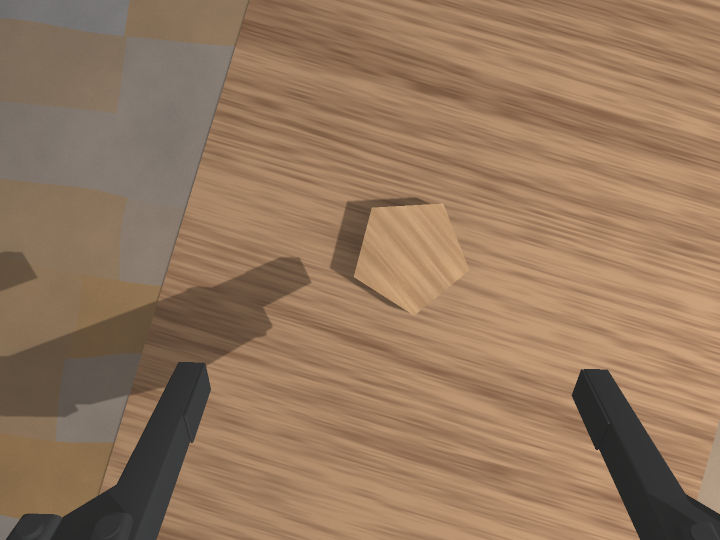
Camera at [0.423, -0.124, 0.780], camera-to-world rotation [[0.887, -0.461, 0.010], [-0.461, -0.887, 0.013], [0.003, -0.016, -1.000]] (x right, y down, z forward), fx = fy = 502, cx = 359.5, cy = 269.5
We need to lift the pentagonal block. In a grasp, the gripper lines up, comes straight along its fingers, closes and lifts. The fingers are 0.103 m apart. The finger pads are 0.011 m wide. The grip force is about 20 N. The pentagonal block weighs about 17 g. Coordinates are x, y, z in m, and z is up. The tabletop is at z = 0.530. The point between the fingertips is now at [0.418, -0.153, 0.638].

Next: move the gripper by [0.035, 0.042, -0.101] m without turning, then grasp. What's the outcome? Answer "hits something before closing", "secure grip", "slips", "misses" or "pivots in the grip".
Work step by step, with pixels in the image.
Open fingertips: [294, 223] and [508, 227]
Their height above the table: 0.008 m
Way in: clear.
The fingers overlap it by 0.011 m from their tips.
Width at the pads: 0.045 m
Once gripped, the pads press on it about 20° from head-on.
Weight: about 17 g
Center of mass: [408, 255]
The pads can hold that.
Answer: secure grip

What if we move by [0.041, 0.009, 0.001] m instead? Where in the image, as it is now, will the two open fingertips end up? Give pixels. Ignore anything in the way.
[325, 280] and [693, 286]

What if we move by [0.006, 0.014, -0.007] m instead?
[210, 320] and [561, 326]

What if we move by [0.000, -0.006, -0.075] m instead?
[267, 354] and [506, 358]
